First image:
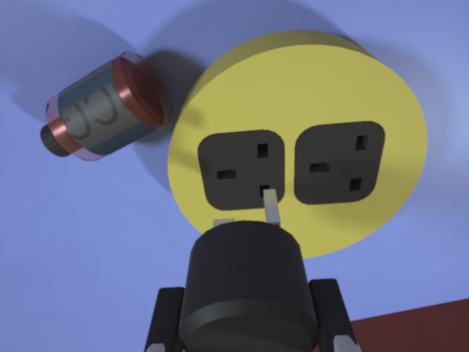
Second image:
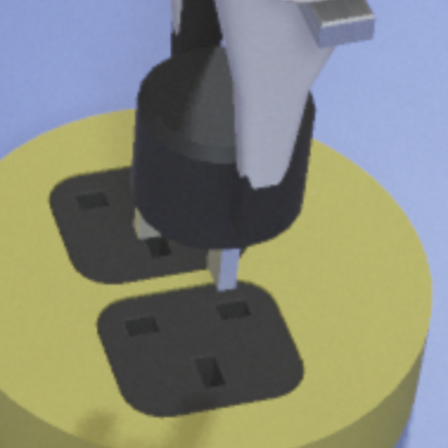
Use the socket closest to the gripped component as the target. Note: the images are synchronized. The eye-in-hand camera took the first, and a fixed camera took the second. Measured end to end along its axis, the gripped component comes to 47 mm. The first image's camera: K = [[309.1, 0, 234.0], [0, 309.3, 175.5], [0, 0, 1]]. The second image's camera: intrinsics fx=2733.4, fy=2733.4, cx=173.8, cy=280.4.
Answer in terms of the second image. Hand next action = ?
It's lined up and straight, so slide it straight in.
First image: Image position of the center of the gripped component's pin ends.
(244, 220)
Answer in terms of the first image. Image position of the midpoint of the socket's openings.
(243, 174)
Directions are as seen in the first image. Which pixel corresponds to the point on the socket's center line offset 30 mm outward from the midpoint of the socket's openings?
(244, 220)
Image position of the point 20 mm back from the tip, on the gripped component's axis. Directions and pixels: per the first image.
(246, 263)
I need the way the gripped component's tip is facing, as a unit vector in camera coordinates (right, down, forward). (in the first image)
[0.00, -0.58, 0.82]
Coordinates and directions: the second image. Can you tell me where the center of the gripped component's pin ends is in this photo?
(210, 253)
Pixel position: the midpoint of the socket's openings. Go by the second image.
(200, 346)
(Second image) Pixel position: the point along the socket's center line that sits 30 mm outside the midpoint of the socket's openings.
(210, 253)
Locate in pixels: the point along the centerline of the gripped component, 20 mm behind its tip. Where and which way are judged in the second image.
(217, 188)
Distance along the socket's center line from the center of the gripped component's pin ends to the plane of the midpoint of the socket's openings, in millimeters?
29.9 mm
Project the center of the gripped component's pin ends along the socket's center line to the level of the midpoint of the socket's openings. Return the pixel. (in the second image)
(200, 346)
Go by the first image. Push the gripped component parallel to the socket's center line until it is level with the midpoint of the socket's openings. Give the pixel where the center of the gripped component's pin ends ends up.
(243, 174)
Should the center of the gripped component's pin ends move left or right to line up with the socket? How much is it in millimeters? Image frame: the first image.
0.0 mm
